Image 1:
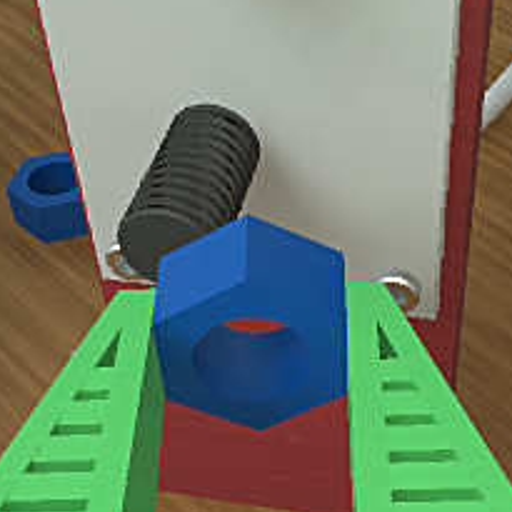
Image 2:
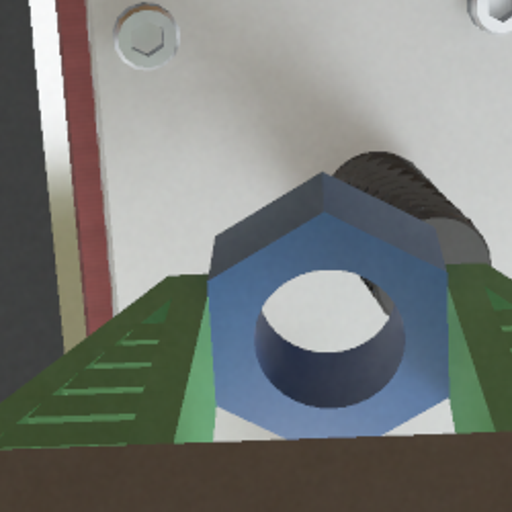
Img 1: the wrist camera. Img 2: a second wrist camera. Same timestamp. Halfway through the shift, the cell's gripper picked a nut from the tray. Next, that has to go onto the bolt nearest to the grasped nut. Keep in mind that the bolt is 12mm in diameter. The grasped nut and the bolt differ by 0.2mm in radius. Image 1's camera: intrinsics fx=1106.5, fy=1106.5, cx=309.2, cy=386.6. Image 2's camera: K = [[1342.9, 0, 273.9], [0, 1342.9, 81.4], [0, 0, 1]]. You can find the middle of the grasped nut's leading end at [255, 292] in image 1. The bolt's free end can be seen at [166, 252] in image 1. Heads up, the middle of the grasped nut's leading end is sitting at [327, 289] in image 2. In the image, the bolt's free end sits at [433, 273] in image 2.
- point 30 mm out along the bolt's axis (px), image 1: [72, 462]
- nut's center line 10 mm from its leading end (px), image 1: [253, 359]
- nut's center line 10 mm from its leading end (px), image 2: [329, 339]
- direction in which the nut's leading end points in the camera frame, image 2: [0.02, -0.26, 0.97]
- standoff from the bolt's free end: 0.33 cm
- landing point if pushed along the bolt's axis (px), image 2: [318, 275]
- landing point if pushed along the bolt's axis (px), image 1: [262, 272]
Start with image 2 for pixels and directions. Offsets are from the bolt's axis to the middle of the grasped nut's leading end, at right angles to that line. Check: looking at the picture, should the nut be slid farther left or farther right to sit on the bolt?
Farther right
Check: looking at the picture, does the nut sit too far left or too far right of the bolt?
Too far left
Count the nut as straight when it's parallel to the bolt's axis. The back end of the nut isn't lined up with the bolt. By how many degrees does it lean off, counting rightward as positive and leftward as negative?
-12.7°
